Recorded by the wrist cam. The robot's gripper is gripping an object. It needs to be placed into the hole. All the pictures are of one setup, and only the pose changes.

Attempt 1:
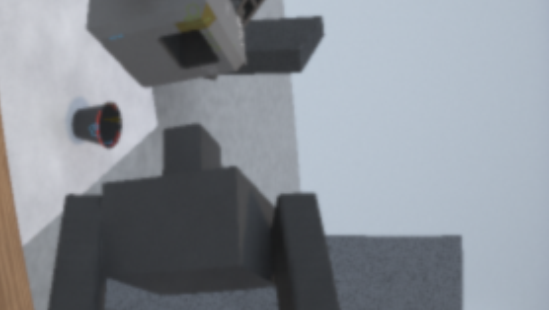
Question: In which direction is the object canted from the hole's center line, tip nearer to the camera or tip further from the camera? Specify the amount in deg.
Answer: 0 degrees
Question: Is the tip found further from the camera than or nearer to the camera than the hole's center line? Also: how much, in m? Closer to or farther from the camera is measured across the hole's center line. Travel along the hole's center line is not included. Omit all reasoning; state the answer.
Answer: Nearer, 0.0003 m
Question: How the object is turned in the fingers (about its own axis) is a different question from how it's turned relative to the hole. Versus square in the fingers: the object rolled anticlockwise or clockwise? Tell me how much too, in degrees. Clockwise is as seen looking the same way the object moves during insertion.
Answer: Anticlockwise, 22 degrees
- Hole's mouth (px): (189, 50)

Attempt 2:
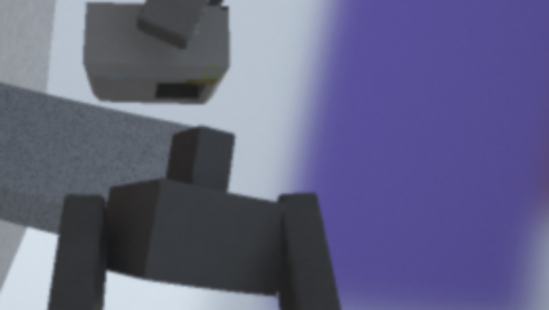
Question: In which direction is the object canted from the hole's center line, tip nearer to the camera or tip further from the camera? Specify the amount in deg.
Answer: Further, 4 degrees
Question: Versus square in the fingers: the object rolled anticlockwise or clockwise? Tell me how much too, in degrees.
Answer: Clockwise, 24 degrees
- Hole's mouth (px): (178, 91)

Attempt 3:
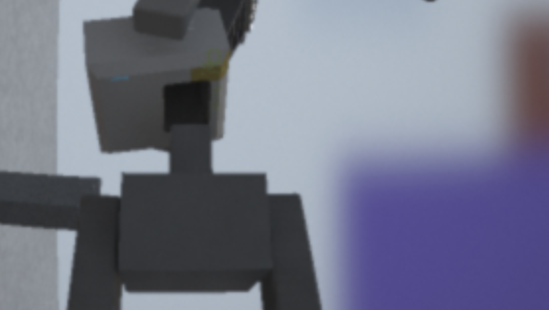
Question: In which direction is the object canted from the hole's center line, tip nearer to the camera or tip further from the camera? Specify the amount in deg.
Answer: Nearer, 13 degrees
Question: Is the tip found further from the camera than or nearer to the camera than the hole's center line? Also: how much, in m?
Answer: Further, 0.0059 m
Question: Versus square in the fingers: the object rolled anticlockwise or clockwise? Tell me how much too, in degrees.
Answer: Clockwise, 1 degree
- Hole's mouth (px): (186, 107)

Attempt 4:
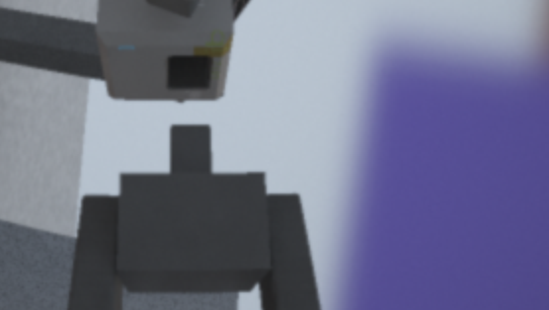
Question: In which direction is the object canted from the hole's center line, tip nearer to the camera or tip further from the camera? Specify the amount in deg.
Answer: 0 degrees
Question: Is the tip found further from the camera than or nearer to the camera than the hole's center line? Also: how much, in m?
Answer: 0.0000 m
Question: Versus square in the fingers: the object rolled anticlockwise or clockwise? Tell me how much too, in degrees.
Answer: 0 degrees
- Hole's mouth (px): (188, 73)

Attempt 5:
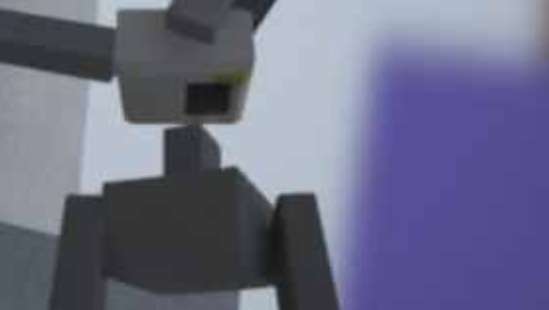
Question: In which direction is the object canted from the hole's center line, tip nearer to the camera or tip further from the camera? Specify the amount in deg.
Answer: 0 degrees
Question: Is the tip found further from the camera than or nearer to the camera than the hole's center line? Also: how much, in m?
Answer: Nearer, 0.0011 m
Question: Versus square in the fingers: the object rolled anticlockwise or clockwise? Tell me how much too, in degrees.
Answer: Anticlockwise, 22 degrees
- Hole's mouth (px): (207, 99)

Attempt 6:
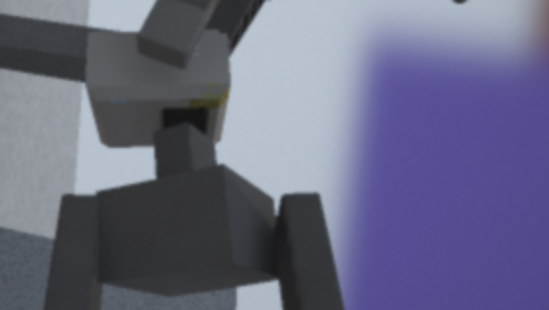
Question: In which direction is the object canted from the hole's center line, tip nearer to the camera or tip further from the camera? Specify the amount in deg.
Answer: 0 degrees
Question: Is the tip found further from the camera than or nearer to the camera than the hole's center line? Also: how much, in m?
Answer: Further, 0.0001 m
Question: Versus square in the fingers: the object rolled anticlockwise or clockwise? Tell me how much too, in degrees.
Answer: Anticlockwise, 27 degrees
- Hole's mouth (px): (184, 123)

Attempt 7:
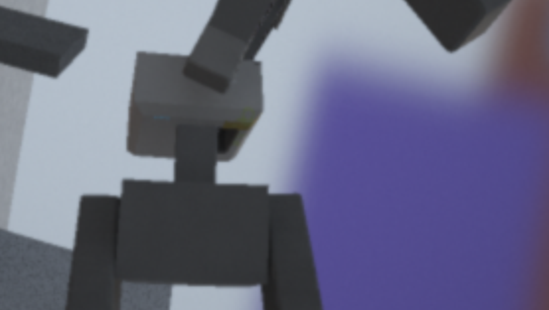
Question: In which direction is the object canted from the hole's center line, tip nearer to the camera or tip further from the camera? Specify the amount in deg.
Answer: Nearer, 7 degrees
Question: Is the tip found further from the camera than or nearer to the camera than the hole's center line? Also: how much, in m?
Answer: Nearer, 0.0194 m
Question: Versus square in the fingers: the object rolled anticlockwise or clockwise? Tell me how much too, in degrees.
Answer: 0 degrees
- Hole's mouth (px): (212, 140)
